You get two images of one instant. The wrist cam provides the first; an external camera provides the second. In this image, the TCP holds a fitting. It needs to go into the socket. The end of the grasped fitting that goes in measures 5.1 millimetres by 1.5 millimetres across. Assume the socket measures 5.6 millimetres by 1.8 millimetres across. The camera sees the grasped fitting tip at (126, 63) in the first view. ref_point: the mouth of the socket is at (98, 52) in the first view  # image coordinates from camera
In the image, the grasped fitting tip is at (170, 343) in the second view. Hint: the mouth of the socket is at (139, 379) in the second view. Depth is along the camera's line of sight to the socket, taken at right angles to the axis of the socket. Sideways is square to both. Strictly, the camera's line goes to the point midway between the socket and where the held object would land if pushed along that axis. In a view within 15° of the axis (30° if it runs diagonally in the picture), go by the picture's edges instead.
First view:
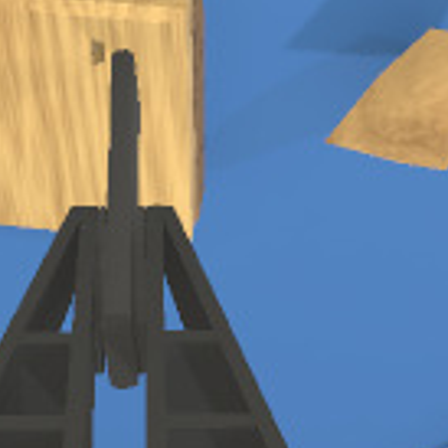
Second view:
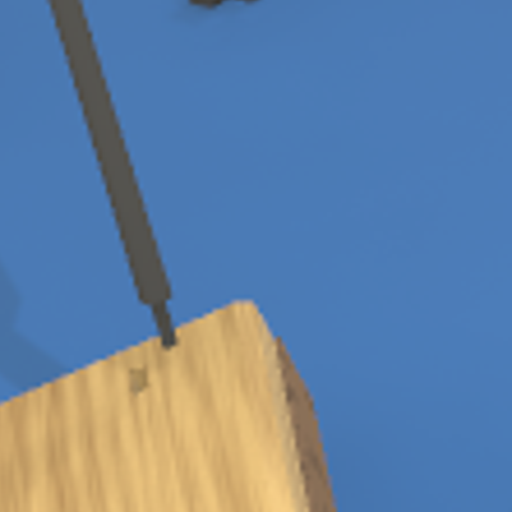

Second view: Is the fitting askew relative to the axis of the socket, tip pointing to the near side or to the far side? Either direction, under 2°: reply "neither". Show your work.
If it were straight, the fitting would be seen about 62° from end-on
It's seen about 78° from end-on
Its rear end leans 78 - 62 = 16° to the far side, so its tip points to the near side
Answer: near side
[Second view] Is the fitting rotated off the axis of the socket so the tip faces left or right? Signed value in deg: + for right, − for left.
-12
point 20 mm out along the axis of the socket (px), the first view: (71, 159)
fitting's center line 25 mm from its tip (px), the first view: (124, 162)
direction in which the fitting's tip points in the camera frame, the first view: [0.00, -0.55, 0.84]
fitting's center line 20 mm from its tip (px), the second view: (109, 144)
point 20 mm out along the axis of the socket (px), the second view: (44, 213)
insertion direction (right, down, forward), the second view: [0.33, 0.69, 0.64]
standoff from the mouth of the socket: 2.1 mm
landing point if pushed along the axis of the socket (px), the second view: (179, 360)
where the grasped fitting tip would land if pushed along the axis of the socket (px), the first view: (128, 53)
